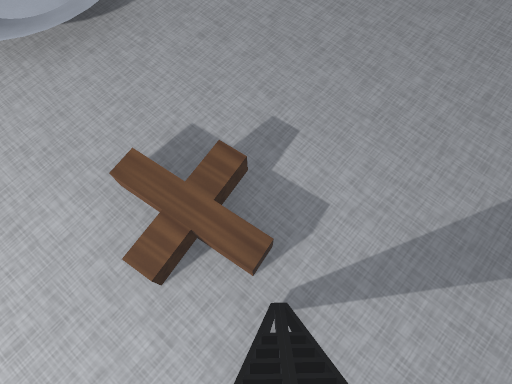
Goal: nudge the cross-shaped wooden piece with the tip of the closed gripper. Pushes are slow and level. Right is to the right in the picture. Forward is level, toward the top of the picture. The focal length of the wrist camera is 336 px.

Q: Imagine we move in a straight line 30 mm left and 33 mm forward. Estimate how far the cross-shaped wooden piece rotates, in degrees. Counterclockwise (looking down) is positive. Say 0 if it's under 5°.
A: 0

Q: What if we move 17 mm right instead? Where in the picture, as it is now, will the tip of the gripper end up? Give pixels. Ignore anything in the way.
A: [313, 308]
